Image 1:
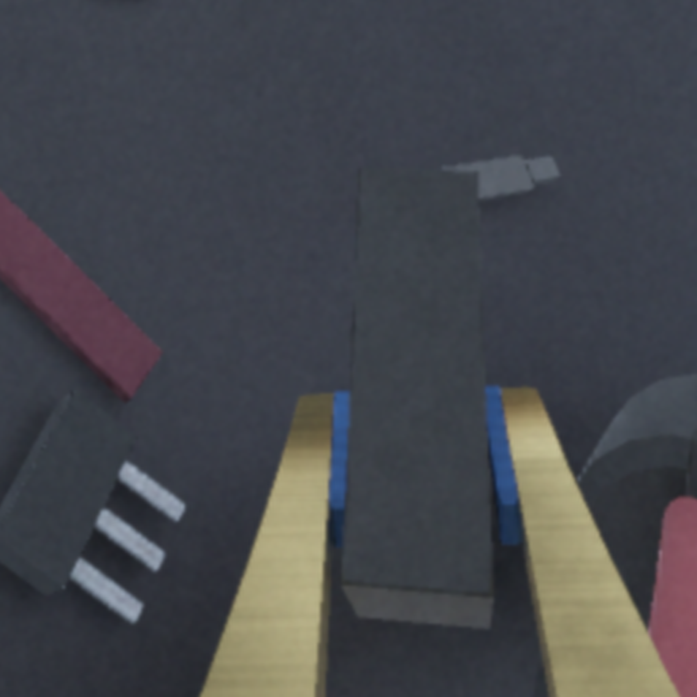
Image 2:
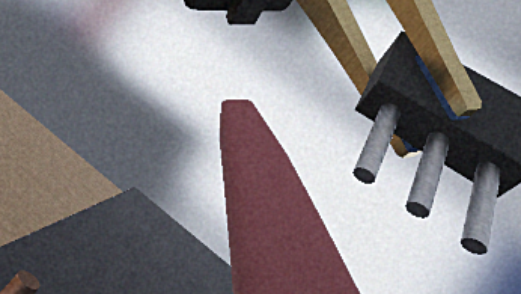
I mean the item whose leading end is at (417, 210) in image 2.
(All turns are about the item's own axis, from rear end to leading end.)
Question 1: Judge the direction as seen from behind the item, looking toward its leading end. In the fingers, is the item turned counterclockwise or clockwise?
clockwise
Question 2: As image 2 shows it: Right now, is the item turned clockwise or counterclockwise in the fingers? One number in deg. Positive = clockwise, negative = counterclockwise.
-5
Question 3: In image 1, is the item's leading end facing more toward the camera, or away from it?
away
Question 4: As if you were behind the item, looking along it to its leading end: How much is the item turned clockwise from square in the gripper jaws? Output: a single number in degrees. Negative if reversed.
5
